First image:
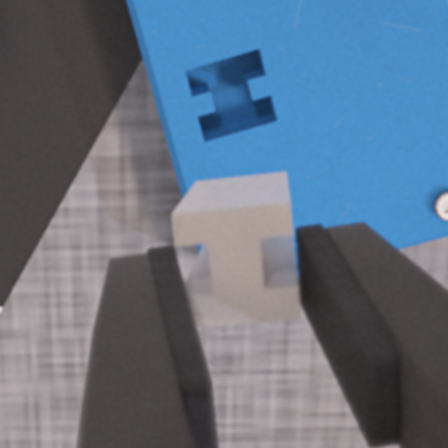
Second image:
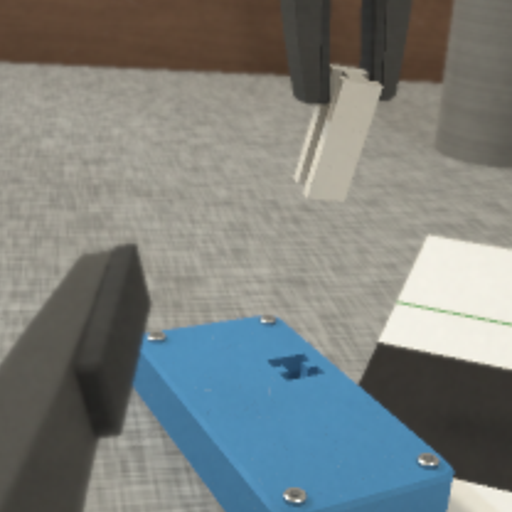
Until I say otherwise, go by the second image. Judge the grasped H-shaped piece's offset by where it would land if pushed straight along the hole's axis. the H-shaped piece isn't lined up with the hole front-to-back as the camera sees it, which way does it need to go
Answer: forward, toward the camera
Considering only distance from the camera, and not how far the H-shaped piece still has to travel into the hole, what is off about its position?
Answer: It is too far from the camera
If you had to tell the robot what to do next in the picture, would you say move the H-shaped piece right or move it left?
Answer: I'd say move it left.
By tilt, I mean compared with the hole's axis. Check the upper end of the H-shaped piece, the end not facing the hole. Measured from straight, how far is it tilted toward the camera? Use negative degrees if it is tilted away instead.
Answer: 8°
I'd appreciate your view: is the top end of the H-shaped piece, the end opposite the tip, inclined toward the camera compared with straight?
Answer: Yes
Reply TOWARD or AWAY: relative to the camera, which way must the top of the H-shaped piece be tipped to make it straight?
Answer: AWAY
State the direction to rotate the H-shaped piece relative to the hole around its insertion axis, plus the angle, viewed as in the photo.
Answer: counterclockwise, 9°
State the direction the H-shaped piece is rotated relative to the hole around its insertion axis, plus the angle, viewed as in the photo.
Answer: clockwise, 9°
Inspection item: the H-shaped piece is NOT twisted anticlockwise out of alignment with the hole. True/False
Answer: True
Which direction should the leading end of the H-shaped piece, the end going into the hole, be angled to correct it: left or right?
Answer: right
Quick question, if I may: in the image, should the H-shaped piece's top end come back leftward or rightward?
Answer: It should come back 11° leftward.
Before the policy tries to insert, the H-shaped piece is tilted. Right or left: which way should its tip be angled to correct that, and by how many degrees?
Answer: Right, 11 degrees
